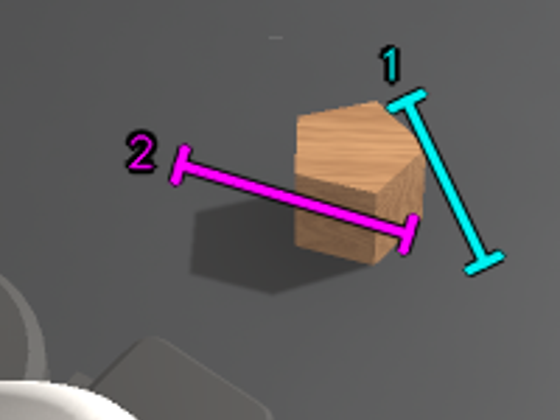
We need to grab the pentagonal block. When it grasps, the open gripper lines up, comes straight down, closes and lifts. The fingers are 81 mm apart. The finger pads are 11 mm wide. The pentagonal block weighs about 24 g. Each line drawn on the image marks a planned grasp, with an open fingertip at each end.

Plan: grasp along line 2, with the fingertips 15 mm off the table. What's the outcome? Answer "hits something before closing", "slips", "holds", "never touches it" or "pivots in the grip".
holds
